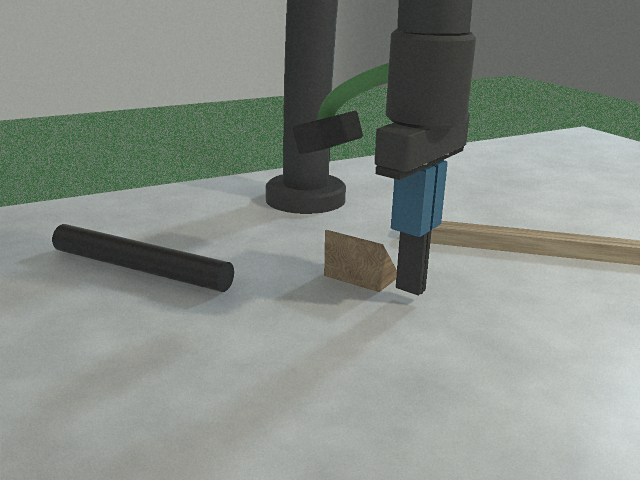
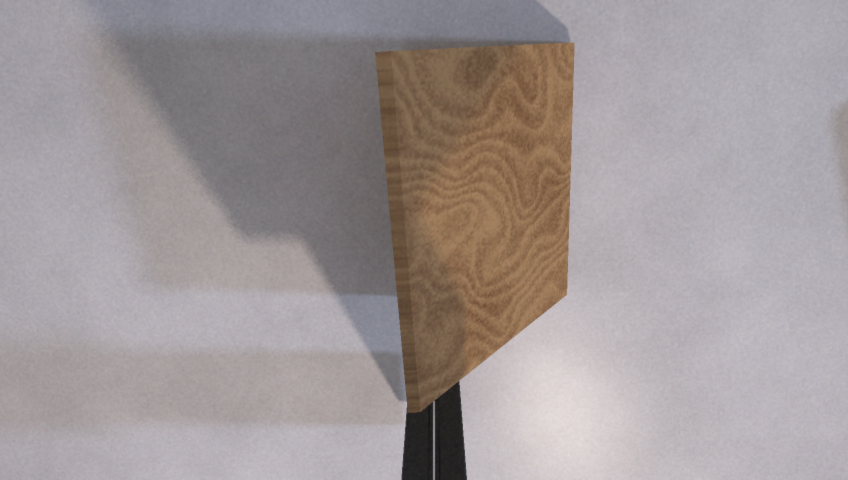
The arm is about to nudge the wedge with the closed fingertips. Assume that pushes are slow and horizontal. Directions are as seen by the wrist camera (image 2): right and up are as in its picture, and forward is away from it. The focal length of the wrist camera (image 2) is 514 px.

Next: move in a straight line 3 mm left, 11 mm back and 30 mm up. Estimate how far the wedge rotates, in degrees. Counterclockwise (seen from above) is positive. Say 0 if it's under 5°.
-9

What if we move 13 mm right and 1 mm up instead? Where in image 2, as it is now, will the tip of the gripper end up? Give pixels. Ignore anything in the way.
(489, 406)

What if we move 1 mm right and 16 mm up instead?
(438, 346)
